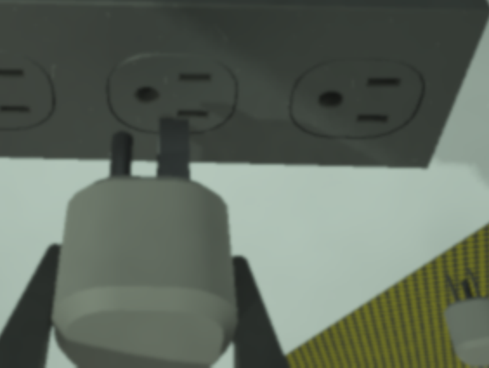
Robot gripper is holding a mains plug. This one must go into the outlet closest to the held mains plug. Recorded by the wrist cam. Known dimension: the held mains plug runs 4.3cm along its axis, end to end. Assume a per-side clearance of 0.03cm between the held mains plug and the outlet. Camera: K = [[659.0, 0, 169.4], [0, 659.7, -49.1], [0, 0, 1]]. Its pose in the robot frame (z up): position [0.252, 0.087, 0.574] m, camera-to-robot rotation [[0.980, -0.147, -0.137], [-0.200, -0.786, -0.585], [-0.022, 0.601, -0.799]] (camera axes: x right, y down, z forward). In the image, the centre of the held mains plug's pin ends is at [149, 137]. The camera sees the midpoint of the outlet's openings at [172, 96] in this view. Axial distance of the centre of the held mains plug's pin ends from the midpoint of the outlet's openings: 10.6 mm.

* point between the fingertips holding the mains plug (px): [147, 255]
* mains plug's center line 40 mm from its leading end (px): [144, 327]
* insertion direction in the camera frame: [0.02, -0.60, 0.80]
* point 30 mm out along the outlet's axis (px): [169, 214]
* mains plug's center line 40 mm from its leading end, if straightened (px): [138, 327]
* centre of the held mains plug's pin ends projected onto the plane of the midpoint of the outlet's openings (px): [151, 100]

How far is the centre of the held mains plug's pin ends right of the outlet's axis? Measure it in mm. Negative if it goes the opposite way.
-4.9

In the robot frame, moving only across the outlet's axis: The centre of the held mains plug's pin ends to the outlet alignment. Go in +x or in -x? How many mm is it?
+x, 5.1 mm

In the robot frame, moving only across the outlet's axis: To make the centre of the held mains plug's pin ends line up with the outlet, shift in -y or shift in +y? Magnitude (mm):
+y, 0.5 mm

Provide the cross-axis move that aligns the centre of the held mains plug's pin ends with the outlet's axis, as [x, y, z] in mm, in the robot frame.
[5.1, 0.5, 0.0]

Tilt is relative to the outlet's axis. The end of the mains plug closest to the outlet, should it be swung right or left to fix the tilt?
It should be swung right.

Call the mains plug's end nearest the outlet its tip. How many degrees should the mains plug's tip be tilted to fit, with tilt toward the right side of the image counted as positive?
2°

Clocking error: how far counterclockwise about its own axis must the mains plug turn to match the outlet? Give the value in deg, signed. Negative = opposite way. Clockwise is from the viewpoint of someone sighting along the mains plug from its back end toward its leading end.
3

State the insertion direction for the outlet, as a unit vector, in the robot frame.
[0.00, 0.00, -1.00]

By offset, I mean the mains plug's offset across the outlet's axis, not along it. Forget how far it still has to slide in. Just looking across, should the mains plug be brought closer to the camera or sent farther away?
closer
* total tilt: 2 deg
